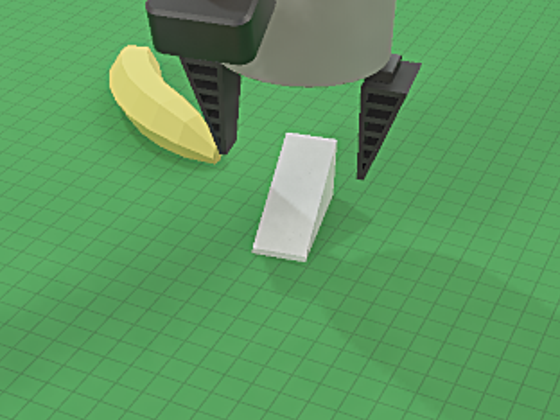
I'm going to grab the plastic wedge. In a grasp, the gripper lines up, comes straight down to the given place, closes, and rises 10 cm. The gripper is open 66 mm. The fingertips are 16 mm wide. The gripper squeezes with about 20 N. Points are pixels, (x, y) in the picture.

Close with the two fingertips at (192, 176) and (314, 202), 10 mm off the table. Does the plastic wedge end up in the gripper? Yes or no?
No
